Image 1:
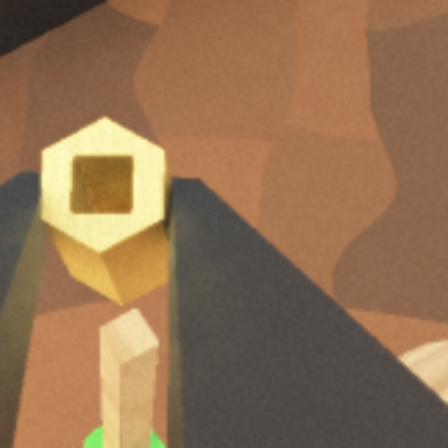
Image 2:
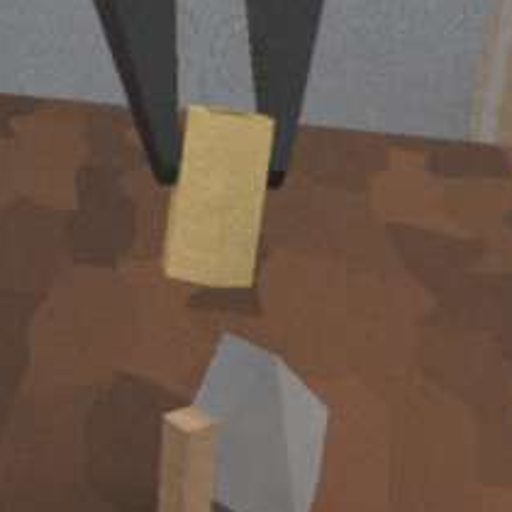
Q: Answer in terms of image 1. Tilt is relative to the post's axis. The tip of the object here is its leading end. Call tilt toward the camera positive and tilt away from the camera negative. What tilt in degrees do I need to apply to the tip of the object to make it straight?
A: +10°
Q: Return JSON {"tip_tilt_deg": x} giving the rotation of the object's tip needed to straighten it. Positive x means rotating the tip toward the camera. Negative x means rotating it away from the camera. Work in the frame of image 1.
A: {"tip_tilt_deg": 10}
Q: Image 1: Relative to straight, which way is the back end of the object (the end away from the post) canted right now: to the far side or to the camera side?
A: Camera side
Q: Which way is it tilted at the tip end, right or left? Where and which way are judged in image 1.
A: right
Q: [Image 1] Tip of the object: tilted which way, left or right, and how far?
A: 6° to the right
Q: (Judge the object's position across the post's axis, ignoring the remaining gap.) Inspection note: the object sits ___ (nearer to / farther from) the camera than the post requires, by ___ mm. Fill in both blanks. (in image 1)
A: Farther from, 1.7 mm
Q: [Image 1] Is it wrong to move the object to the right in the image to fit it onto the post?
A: No
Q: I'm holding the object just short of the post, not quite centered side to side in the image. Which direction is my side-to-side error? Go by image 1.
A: Leftward.
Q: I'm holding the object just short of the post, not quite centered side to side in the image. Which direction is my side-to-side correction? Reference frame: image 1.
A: Rightward.
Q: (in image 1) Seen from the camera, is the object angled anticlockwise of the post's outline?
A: No
